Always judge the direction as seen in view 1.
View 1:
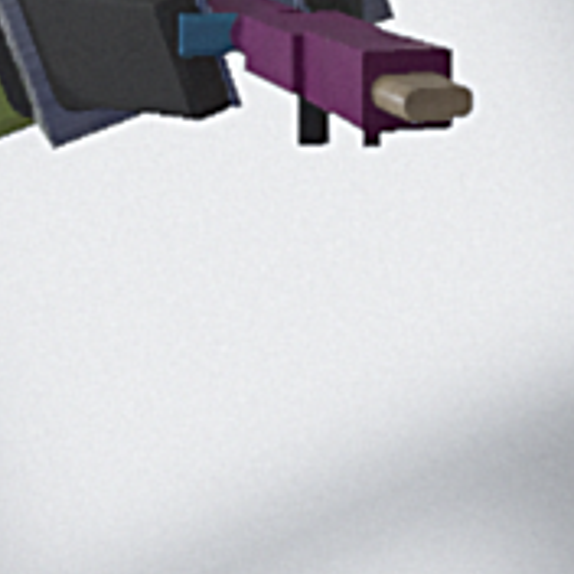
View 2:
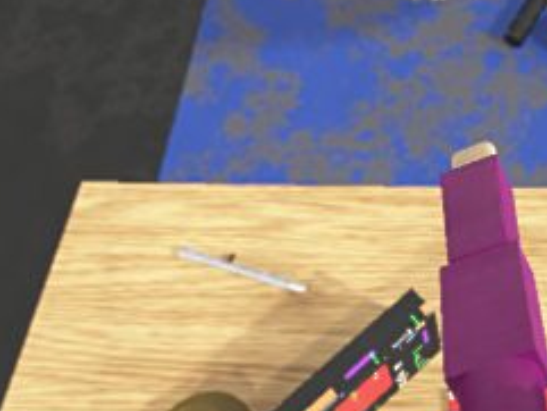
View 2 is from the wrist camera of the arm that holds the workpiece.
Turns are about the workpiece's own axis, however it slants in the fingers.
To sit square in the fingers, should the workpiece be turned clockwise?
No

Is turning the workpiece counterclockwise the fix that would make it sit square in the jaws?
Yes
